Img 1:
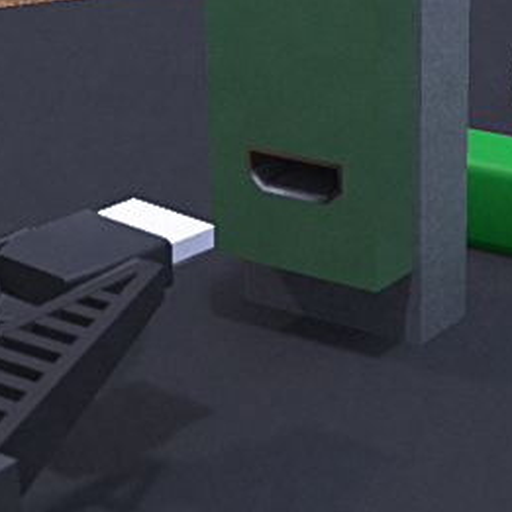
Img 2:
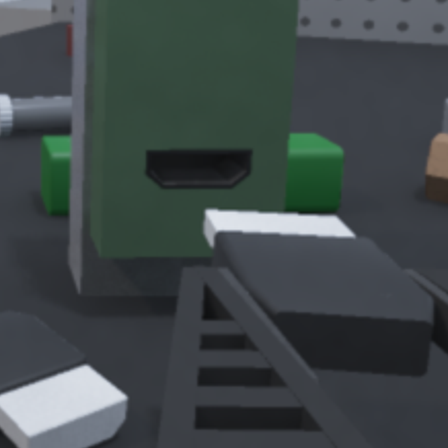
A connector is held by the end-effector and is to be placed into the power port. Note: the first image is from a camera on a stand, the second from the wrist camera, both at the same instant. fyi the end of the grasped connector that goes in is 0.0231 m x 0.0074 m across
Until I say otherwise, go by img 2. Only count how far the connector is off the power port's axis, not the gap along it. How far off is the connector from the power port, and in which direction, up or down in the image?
1.4 mm up
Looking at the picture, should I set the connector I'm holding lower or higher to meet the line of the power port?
lower
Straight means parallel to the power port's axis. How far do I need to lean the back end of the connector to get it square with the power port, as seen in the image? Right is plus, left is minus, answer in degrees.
7.3°
